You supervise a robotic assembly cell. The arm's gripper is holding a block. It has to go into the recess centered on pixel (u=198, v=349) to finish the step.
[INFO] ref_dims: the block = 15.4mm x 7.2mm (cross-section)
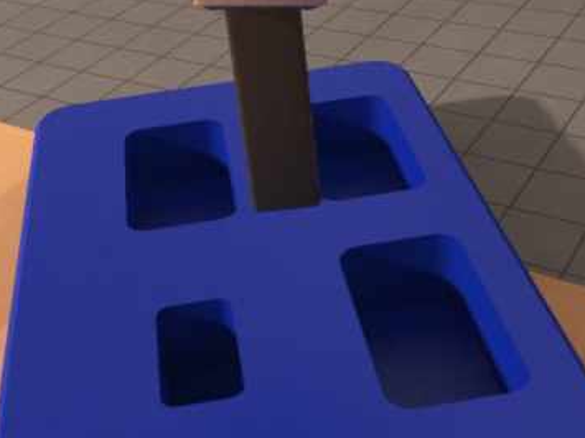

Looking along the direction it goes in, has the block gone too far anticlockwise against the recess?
No

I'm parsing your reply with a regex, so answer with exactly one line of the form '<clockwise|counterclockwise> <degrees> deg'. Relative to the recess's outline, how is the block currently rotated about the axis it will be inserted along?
clockwise 7 deg

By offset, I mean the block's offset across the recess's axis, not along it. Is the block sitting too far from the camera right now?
Yes

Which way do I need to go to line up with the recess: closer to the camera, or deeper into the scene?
Closer to the camera.

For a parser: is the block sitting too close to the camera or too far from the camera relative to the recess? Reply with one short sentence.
It is too far from the camera.

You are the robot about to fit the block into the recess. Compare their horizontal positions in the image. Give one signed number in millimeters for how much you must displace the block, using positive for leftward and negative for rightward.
+12.7 mm

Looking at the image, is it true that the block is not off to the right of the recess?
No

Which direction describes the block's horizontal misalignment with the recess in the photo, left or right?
Right
